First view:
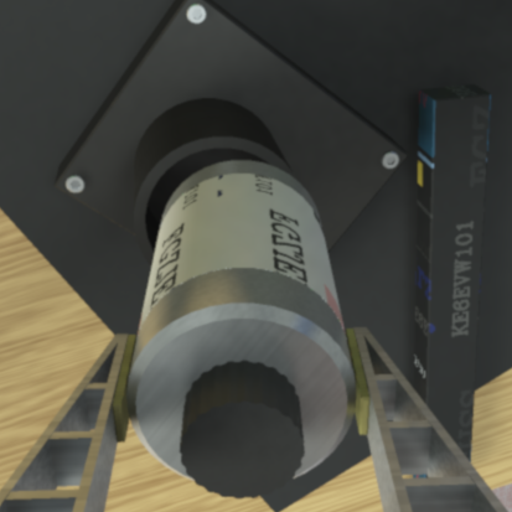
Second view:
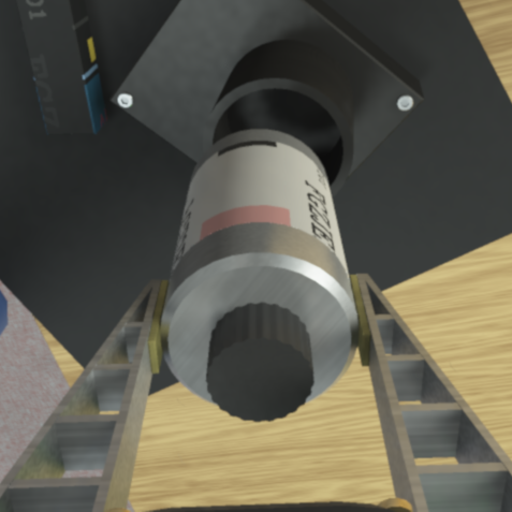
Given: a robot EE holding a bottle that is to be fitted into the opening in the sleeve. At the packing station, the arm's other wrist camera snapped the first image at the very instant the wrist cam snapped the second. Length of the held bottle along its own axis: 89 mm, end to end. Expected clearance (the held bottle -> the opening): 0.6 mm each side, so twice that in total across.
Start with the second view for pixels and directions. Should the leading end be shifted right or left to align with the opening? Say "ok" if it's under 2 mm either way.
right
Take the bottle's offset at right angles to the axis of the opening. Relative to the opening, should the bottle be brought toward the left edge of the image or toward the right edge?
It should be brought toward the right edge.
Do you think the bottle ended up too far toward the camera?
No
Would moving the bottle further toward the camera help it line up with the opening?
Yes
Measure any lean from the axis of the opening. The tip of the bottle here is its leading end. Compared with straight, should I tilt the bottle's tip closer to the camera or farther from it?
Closer to the camera.
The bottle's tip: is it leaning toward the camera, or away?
away
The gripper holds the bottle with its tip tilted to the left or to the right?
The tip is tilted to the left.
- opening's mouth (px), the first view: (220, 219)
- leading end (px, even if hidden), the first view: (241, 232)
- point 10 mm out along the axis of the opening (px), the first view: (224, 232)
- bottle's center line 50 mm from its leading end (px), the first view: (241, 331)
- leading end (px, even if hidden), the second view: (259, 191)
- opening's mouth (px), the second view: (277, 151)
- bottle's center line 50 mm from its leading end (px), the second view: (259, 277)
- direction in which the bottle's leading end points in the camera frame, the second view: [-0.03, -0.43, 0.90]
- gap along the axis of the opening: 21 mm
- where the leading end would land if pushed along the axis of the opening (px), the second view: (266, 162)
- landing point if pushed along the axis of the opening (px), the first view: (232, 204)
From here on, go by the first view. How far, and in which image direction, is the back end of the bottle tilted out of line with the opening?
7° to the left
